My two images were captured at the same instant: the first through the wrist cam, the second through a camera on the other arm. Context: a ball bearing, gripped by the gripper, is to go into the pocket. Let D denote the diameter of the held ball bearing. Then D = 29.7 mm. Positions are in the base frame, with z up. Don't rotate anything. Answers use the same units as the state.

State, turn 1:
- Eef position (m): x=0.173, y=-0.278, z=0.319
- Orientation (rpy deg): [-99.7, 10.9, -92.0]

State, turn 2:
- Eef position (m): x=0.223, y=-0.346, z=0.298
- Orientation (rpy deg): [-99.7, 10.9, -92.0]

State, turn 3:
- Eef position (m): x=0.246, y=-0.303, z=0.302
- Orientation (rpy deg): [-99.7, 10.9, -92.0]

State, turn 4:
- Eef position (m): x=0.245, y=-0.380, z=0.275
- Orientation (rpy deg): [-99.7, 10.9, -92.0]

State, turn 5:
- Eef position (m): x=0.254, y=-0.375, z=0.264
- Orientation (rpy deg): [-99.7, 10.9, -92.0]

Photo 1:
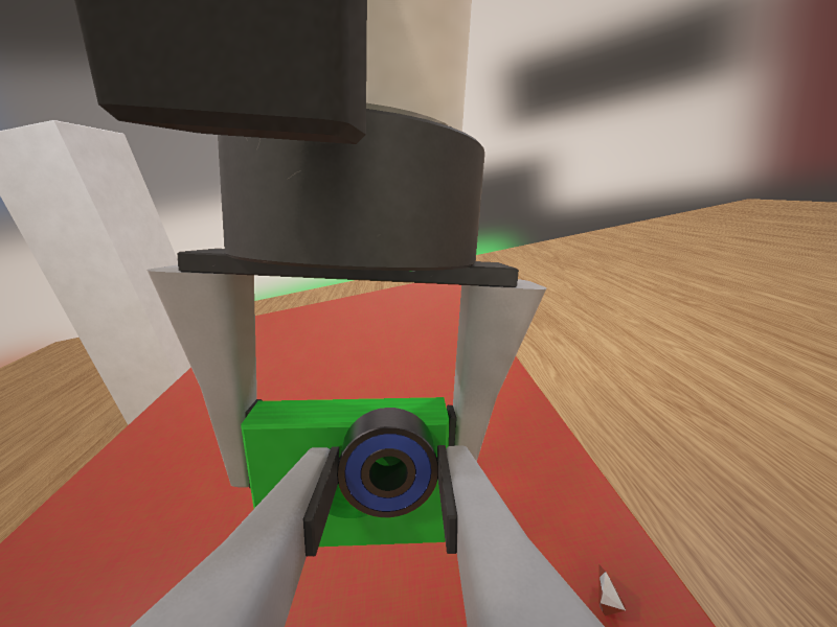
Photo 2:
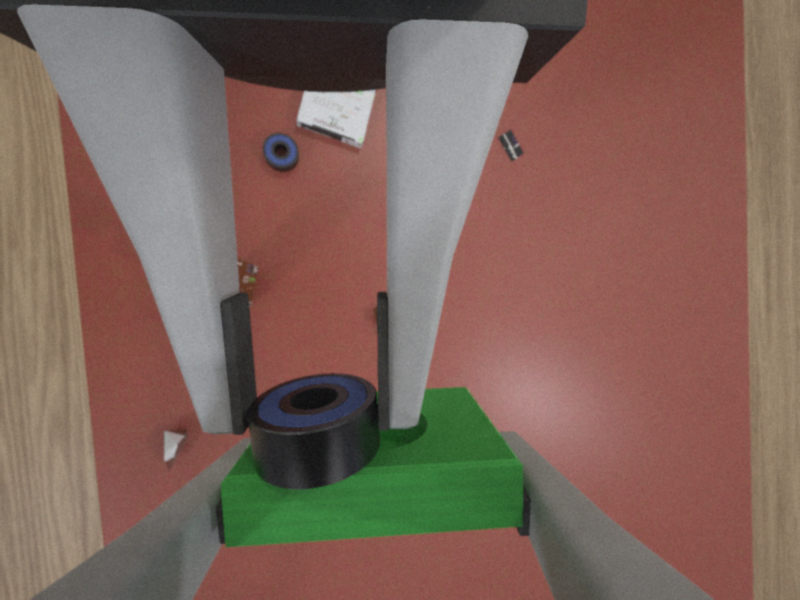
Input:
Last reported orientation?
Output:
[-99.7, 10.9, -92.0]

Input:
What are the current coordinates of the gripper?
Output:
x=0.254, y=-0.375, z=0.264

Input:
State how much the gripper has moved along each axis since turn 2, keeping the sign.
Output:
x=0.031, y=-0.029, z=-0.034
